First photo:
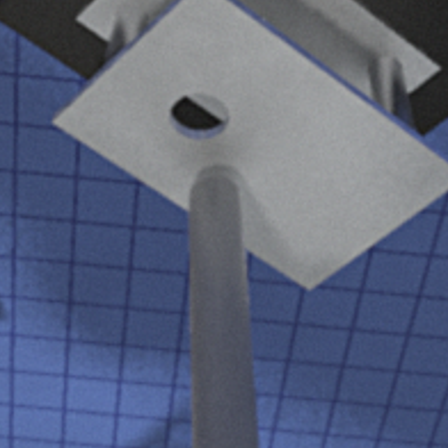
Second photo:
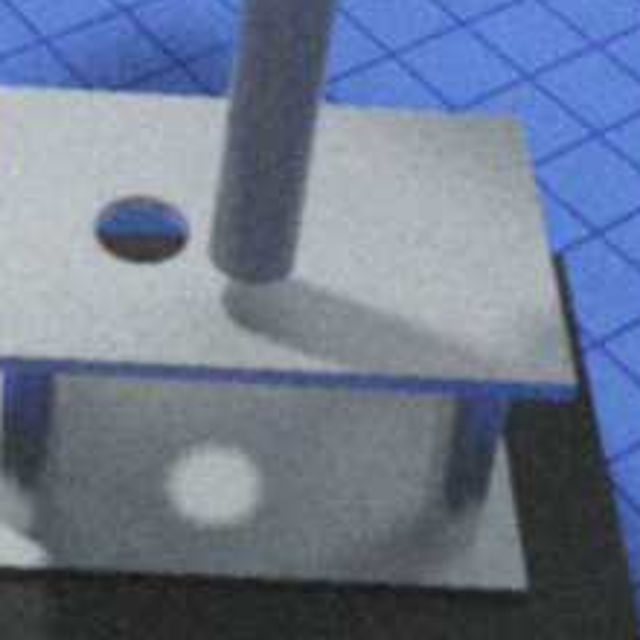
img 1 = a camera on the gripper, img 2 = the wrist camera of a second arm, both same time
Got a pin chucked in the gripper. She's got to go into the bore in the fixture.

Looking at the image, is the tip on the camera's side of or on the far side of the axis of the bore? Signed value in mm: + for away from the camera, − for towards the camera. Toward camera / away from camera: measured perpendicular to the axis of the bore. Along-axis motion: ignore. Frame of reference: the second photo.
-5.1

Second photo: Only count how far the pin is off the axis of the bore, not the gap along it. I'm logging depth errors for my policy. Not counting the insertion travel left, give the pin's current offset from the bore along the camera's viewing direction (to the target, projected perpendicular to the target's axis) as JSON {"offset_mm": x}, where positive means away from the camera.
{"offset_mm": -5.1}

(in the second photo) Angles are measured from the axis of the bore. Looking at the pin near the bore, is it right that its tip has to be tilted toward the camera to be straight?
No

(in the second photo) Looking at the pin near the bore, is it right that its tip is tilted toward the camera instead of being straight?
Yes
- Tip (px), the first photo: (214, 196)
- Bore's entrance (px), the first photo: (199, 116)
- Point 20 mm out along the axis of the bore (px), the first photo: (192, 238)
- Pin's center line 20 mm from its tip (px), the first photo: (220, 323)
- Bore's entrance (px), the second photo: (142, 229)
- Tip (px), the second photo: (252, 254)
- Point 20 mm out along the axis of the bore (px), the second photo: (162, 22)
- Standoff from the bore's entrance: 3.8 mm
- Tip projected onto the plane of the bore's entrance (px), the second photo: (247, 292)
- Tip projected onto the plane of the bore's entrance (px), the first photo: (215, 175)

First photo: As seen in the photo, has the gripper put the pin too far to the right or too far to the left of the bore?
It has put it too far to the right.

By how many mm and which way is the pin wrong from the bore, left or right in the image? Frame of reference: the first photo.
2.4 mm right
